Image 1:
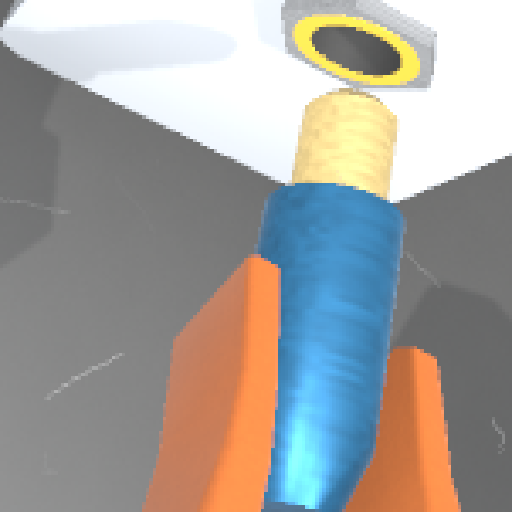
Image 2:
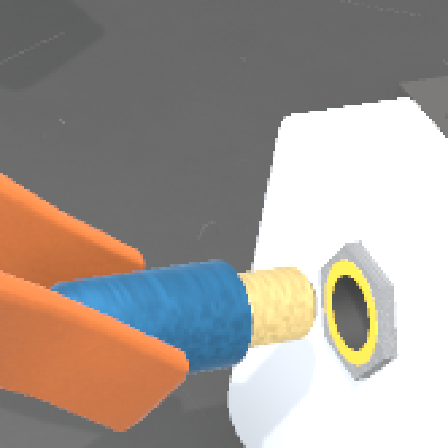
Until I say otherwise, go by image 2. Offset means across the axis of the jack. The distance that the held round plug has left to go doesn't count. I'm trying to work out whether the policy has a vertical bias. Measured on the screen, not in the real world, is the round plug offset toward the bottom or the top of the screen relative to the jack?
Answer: Top

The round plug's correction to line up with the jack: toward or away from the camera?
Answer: Away

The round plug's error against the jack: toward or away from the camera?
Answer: Toward

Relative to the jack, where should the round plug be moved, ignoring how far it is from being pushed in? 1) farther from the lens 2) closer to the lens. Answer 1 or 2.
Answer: 1

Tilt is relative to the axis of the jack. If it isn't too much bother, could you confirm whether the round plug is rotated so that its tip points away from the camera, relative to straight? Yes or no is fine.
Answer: Yes

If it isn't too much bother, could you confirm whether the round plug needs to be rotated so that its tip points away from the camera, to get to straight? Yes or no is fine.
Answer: No
